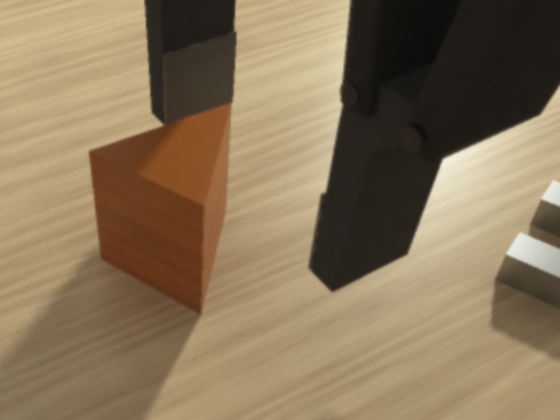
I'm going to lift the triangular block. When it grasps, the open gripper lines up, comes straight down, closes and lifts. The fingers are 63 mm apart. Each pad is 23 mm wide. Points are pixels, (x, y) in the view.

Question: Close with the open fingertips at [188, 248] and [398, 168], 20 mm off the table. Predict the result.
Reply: A finger hits the triangular block on the way in.
